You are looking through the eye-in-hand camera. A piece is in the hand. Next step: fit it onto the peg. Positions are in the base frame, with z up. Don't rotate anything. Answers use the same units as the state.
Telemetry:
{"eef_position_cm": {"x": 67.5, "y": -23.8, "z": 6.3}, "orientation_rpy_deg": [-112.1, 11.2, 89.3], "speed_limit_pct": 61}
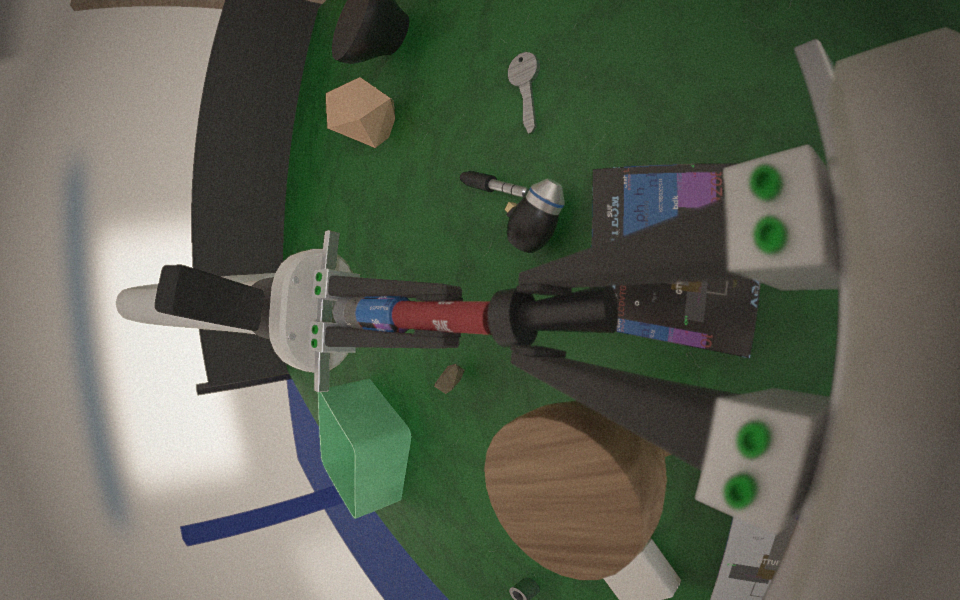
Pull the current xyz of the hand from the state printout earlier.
{"x": 67.5, "y": -23.8, "z": 6.3}
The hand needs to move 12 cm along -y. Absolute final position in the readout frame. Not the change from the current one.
{"x": 67.5, "y": -35.8, "z": 6.3}
